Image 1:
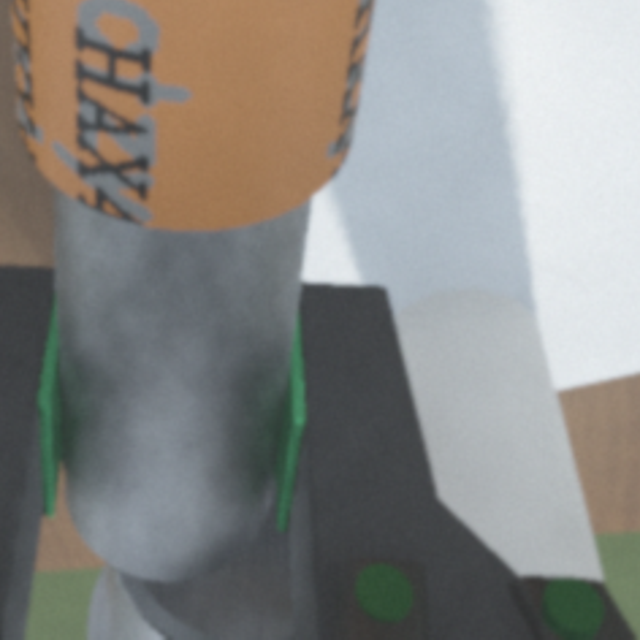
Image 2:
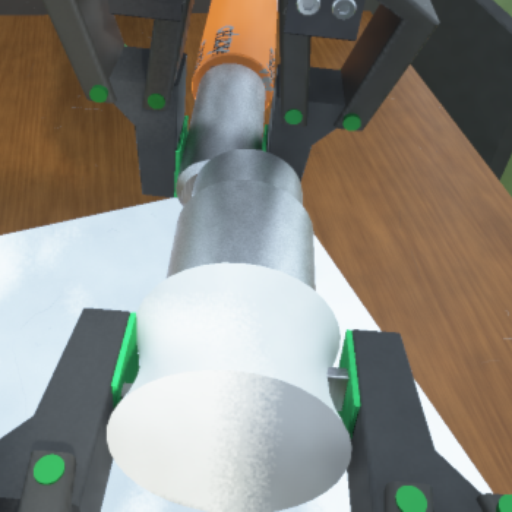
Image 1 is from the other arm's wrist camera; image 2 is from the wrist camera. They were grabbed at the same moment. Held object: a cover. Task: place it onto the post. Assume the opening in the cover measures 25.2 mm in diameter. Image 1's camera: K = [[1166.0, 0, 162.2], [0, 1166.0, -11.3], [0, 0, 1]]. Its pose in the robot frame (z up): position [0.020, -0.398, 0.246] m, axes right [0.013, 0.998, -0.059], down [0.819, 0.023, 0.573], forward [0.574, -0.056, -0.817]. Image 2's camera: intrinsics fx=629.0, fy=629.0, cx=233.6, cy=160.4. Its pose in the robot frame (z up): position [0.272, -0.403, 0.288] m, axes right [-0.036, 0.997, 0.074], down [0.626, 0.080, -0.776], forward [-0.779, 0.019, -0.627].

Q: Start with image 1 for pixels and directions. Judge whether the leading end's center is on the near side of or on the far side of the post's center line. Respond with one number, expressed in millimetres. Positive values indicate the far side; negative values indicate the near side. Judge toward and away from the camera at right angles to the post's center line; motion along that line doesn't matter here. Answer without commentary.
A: -3.2
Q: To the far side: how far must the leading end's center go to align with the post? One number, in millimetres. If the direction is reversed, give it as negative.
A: 3.2
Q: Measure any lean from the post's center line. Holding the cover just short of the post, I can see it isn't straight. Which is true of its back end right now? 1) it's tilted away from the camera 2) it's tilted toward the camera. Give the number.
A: 2
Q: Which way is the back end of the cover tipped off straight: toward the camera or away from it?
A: The back end is tipped toward the camera.
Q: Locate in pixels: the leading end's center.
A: (241, 531)
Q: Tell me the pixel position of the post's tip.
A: (167, 489)
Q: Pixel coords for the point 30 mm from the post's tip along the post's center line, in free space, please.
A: (160, 624)
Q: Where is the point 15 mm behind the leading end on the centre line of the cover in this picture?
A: (233, 612)
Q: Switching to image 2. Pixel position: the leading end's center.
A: (247, 194)
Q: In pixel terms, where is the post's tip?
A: (216, 197)
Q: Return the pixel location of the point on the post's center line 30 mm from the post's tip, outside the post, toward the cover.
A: (204, 280)
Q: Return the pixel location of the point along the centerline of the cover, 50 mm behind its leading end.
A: (236, 338)
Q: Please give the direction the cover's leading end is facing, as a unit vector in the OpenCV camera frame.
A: [0.06, -0.55, 0.83]
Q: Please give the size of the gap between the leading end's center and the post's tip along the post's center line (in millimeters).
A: 1.4 mm
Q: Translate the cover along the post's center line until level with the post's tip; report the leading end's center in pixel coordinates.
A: (248, 190)
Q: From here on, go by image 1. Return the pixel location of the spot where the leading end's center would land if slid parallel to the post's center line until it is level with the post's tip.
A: (242, 524)
